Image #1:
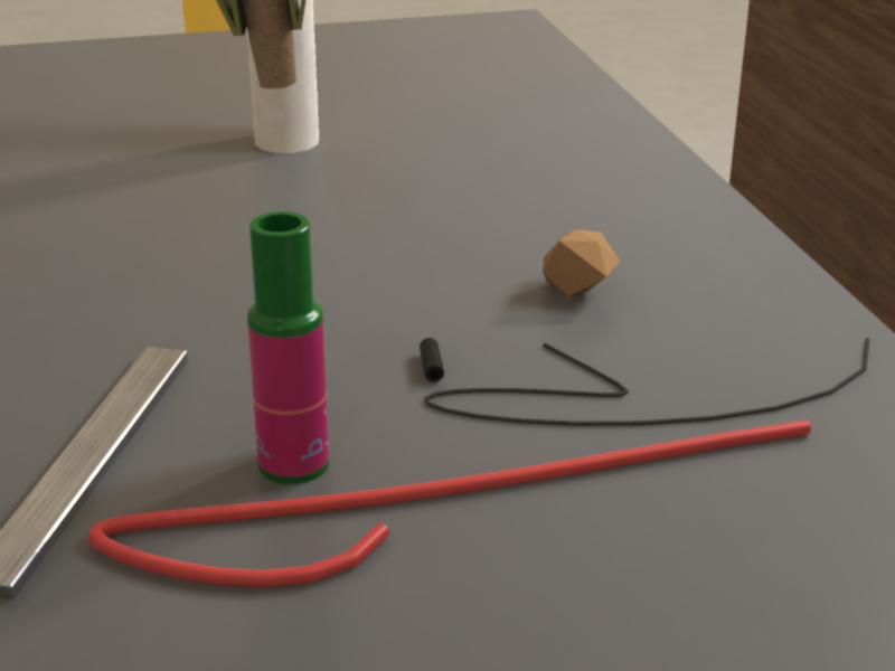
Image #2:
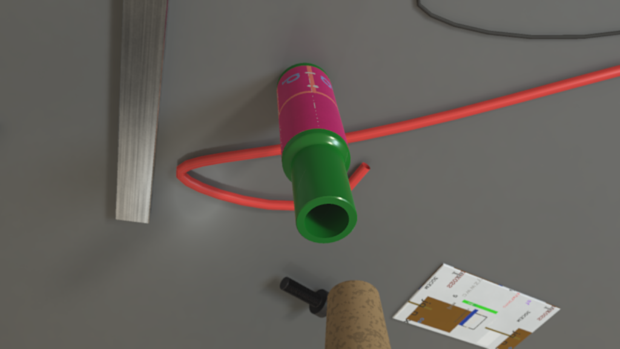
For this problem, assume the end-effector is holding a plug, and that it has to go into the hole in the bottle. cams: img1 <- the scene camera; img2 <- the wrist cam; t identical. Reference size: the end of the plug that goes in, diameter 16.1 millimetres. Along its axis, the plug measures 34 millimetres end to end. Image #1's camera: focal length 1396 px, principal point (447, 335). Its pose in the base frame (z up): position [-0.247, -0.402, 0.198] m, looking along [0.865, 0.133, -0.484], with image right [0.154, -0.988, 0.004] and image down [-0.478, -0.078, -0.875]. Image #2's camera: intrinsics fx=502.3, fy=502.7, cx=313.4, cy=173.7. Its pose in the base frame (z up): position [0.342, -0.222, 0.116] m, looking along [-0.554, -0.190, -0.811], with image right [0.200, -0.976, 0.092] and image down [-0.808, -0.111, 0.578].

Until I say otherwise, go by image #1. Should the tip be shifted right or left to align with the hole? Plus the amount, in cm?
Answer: Left, 0.25 cm
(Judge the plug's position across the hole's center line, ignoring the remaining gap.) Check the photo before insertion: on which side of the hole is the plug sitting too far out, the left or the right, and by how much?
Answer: The right, 2.5 mm
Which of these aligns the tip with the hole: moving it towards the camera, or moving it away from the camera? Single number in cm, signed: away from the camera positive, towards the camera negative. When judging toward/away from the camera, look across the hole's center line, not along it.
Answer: -1.61
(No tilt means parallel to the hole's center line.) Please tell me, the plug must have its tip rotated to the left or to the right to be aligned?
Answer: To the left.
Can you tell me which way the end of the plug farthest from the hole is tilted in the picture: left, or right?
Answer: Left
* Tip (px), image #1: (278, 82)
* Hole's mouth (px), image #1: (279, 223)
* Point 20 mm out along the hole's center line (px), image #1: (276, 174)
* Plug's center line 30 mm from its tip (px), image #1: (266, 4)
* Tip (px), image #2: (353, 297)
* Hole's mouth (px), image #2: (326, 221)
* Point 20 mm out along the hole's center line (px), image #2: (333, 260)
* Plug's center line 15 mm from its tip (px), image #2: (357, 346)
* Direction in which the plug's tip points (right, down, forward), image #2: [0.00, -0.58, 0.81]
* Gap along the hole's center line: 5.04 cm
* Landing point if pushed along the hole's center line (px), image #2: (330, 185)
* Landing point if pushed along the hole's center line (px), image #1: (285, 206)
